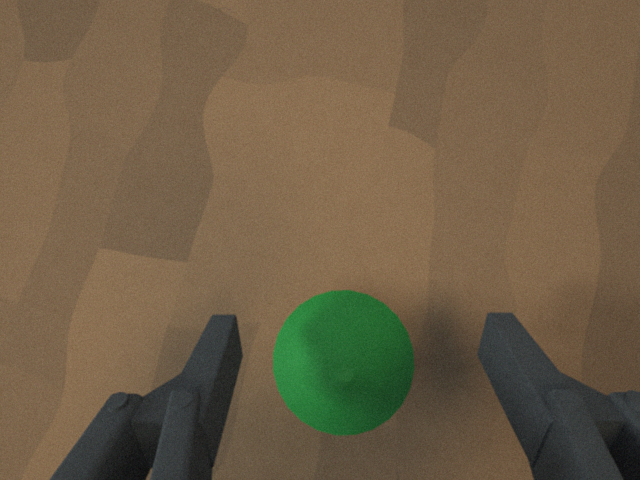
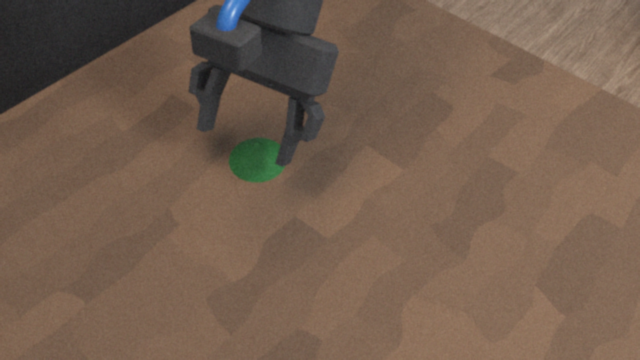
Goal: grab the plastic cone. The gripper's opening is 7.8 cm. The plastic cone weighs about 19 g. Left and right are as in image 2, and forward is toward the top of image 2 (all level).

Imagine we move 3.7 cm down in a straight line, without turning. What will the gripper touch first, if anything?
The table
